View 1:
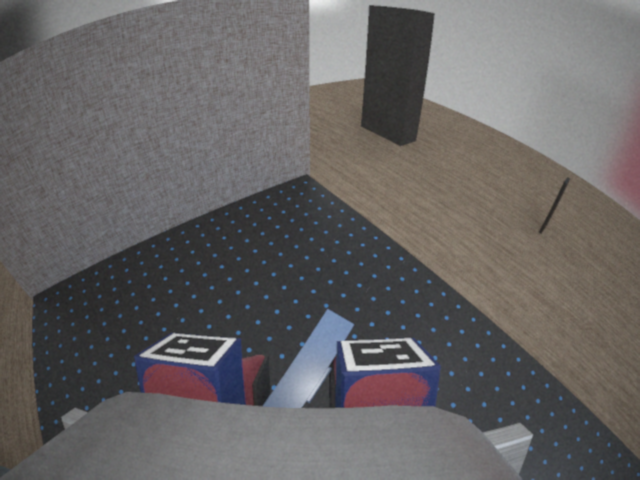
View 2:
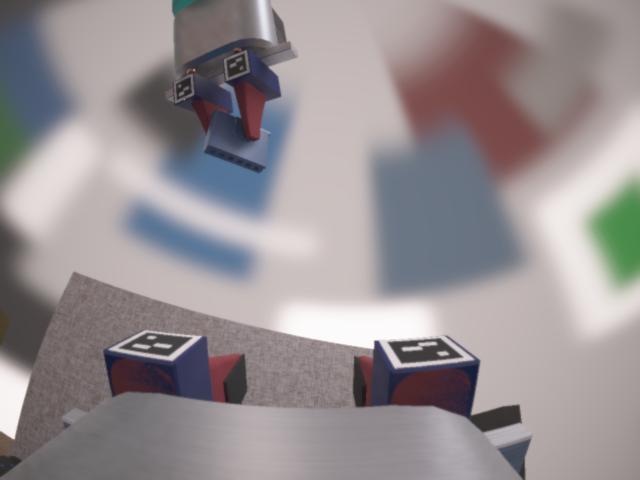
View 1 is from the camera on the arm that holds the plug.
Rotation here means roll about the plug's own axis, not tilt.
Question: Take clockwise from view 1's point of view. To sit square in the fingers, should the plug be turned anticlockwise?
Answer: yes
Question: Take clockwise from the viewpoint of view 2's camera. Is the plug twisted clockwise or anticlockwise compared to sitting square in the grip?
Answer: anticlockwise
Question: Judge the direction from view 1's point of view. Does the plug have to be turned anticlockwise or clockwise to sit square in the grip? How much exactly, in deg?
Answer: anticlockwise, 31.9°
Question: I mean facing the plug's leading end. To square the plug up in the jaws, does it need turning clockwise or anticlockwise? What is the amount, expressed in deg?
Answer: clockwise, 31.9°
